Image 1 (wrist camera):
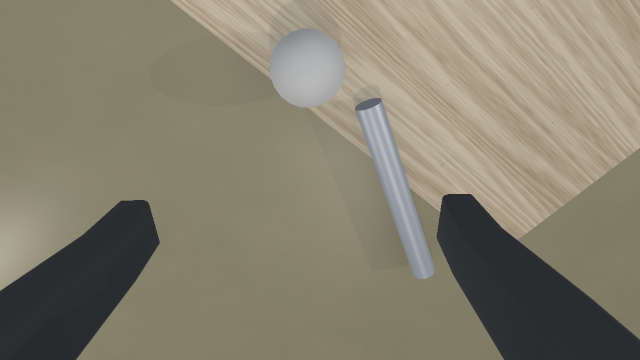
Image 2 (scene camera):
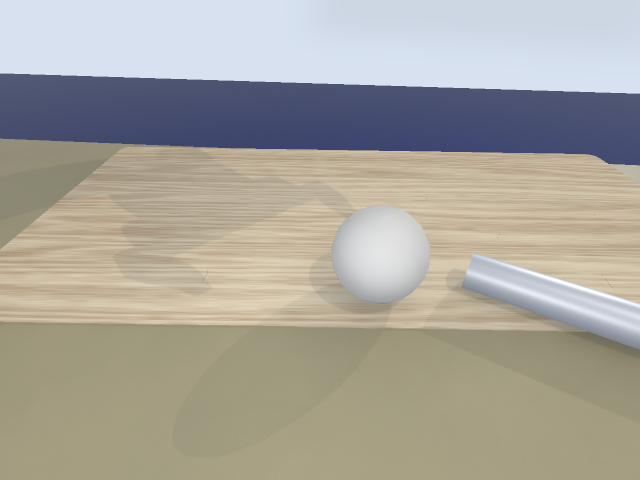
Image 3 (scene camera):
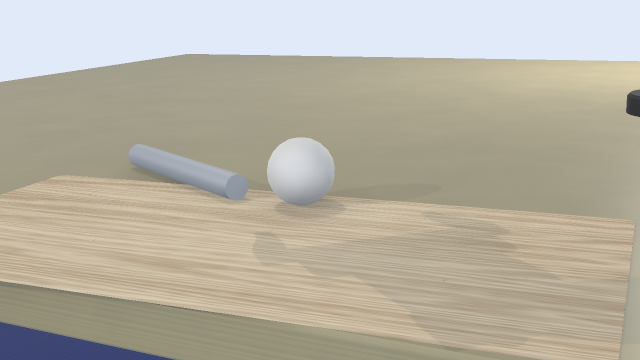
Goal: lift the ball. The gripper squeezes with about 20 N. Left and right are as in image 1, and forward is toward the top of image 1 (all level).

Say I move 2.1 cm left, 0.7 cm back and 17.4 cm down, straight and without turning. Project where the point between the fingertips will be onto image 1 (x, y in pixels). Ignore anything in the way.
(282, 92)

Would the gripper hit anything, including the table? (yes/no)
yes

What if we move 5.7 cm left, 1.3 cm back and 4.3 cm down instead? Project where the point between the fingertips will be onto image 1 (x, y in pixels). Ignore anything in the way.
(170, 187)

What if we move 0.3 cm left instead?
(284, 220)
